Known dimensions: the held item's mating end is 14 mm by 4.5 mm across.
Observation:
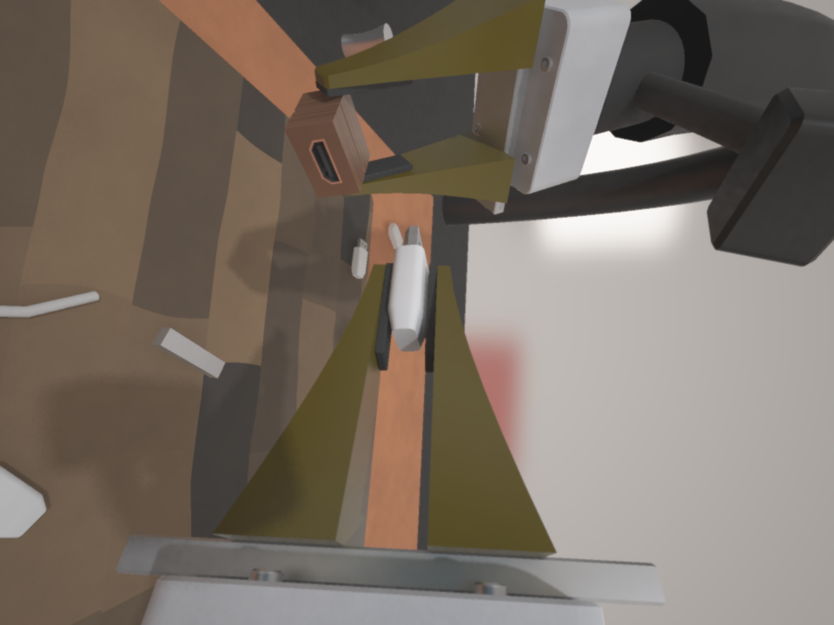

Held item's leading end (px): (414, 242)
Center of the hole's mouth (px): (324, 163)
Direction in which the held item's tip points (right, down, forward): [0.05, -0.82, 0.58]
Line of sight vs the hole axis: 37 deg
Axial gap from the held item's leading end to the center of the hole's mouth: 1.95 cm
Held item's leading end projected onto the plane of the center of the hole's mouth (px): (419, 203)
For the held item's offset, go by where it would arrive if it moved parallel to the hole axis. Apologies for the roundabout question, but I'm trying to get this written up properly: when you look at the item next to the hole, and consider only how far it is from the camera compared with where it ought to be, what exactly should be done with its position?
Move it closer to the camera
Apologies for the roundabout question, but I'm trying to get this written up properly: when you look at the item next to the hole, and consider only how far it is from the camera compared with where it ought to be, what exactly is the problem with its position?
It's too far from the camera
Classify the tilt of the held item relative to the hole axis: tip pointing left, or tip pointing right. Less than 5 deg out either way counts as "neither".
neither
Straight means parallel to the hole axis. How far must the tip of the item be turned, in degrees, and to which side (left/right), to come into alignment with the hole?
2 degrees, right
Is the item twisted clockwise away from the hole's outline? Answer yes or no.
Yes
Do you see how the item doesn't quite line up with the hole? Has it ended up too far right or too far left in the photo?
It's ended up too far right.
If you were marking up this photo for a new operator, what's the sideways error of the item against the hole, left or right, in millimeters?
Right, 33.4 mm
